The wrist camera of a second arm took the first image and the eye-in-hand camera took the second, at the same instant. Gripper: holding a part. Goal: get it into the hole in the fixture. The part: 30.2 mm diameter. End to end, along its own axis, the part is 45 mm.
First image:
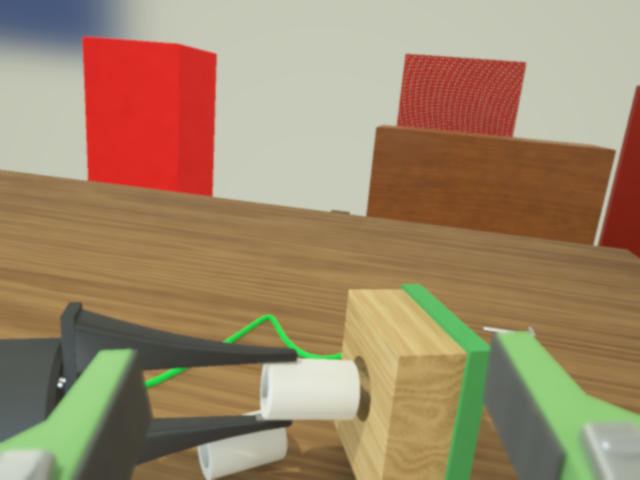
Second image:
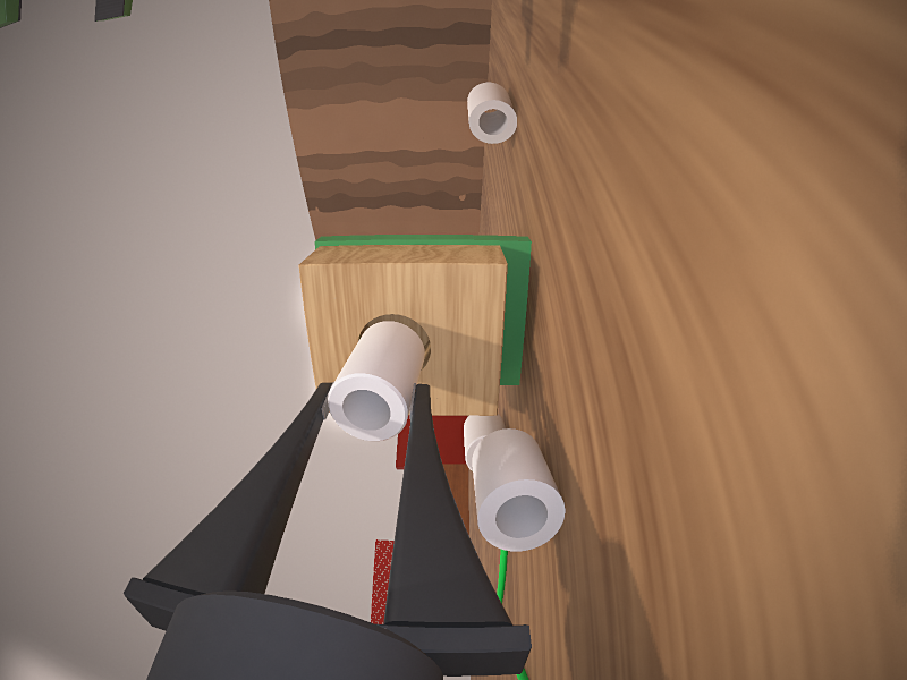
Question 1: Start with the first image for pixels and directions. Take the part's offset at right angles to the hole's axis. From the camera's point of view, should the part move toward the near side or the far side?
Toward the far side.

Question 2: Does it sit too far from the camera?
No.

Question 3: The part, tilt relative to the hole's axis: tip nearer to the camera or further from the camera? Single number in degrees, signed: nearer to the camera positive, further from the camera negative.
-2

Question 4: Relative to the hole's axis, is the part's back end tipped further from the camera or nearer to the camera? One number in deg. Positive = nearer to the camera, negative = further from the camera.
2

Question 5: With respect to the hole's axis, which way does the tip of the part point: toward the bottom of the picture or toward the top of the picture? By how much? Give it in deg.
4° down

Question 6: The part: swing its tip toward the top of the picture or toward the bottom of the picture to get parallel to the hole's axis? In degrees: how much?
4° up
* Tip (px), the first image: [349, 389]
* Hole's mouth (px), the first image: [360, 388]
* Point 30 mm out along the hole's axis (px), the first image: [305, 391]
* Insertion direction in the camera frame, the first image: [0.97, 0.02, 0.24]
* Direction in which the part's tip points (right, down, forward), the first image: [0.96, 0.10, 0.26]
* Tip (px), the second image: [391, 351]
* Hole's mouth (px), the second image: [394, 348]
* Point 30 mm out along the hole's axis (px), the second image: [385, 382]
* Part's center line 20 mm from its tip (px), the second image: [381, 374]
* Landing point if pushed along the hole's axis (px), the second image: [393, 345]
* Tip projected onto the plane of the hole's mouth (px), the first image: [361, 389]
